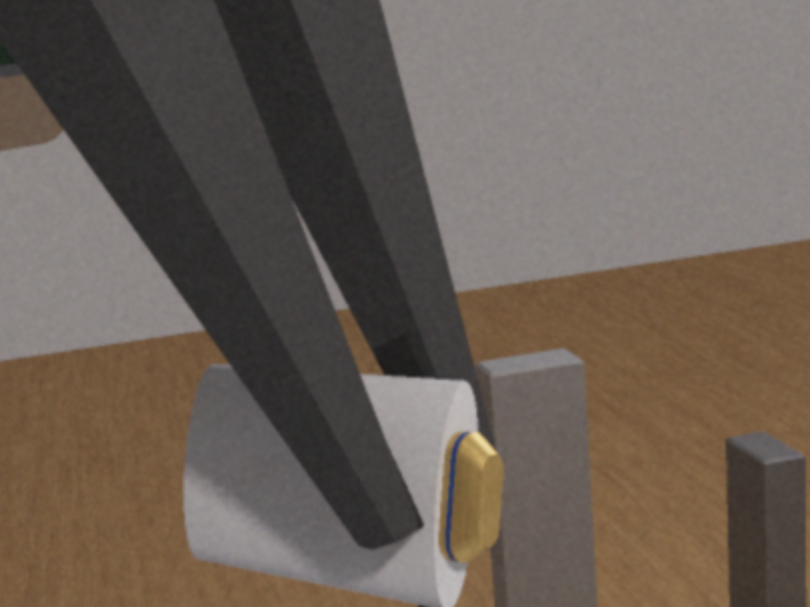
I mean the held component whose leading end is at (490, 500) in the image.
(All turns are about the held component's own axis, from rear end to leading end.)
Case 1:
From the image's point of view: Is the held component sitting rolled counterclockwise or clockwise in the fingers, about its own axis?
Clockwise
